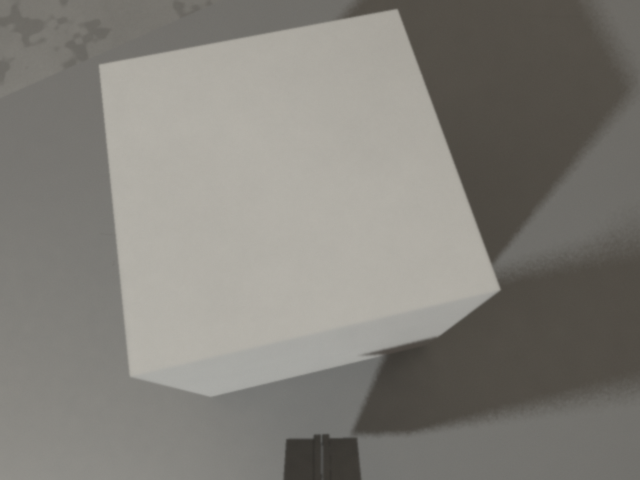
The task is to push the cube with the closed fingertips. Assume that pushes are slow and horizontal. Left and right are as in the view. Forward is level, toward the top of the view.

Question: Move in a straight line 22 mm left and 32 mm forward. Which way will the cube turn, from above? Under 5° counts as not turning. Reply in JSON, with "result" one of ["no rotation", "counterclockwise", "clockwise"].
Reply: {"result": "clockwise"}

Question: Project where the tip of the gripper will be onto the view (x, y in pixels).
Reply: (228, 325)

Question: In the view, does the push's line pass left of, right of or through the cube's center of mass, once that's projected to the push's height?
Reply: Left of it

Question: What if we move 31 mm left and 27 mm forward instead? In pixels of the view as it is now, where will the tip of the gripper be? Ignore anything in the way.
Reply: (190, 345)
